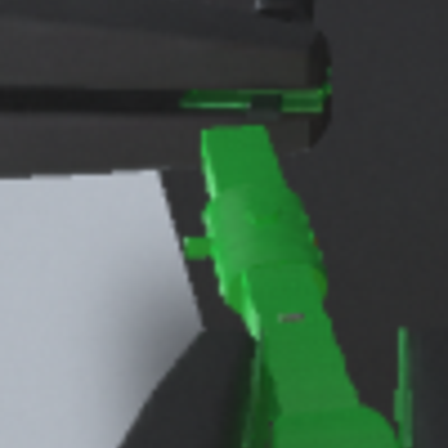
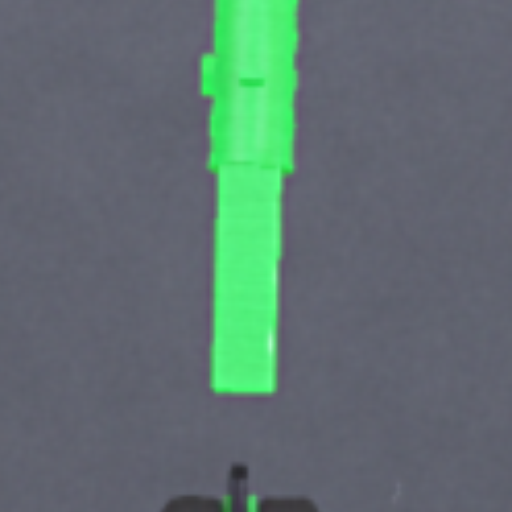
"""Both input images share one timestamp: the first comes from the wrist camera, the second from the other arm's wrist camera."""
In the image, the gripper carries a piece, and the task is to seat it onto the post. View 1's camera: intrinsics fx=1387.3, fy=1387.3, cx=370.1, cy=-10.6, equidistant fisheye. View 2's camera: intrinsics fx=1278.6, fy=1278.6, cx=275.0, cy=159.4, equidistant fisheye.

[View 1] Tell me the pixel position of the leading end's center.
(233, 145)

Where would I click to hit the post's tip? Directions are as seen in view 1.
(263, 115)

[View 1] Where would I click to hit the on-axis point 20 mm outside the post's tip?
(253, 167)

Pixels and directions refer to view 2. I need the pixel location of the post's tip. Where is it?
(238, 472)

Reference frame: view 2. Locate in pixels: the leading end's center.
(243, 389)

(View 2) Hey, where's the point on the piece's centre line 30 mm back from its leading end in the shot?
(253, 95)

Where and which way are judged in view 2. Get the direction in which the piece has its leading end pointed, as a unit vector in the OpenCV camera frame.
[-0.03, 0.99, -0.11]

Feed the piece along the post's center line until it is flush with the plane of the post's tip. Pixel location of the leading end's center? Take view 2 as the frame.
(244, 483)

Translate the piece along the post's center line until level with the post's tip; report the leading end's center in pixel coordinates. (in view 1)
(239, 120)

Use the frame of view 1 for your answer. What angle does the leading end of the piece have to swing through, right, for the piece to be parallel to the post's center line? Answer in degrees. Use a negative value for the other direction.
+12

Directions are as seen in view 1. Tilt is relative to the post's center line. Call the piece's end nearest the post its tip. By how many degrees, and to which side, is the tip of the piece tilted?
12° to the left

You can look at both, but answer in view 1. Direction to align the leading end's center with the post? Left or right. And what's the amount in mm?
right, 3.4 mm

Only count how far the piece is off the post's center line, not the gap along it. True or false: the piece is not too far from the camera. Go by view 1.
False

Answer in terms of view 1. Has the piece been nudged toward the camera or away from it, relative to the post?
Away from it

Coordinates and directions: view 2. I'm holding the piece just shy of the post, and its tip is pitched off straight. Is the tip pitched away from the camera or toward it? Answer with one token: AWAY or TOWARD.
TOWARD

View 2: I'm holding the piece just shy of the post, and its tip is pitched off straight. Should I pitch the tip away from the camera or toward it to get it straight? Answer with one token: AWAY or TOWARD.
AWAY
